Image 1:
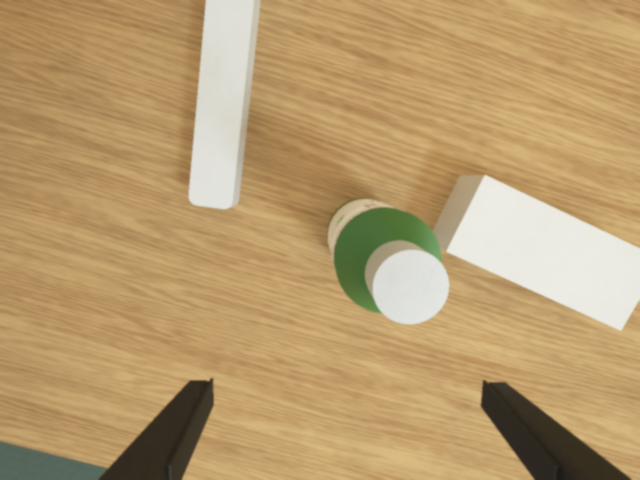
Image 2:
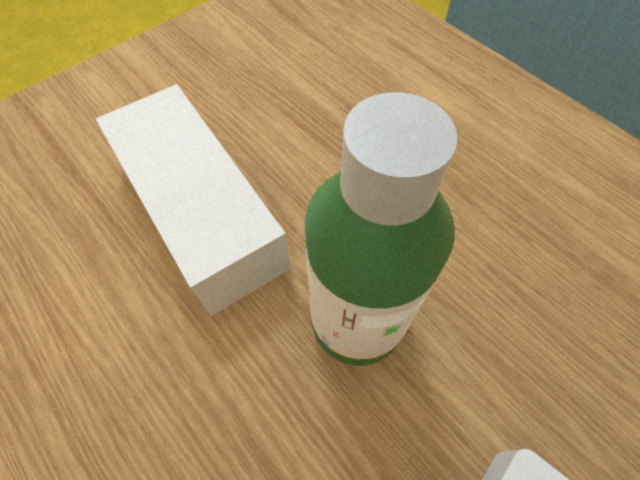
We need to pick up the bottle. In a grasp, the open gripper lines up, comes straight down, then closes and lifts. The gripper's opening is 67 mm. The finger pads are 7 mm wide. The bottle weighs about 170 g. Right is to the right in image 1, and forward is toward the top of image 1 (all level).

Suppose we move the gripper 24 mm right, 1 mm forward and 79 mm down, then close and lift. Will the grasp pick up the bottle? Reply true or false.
false
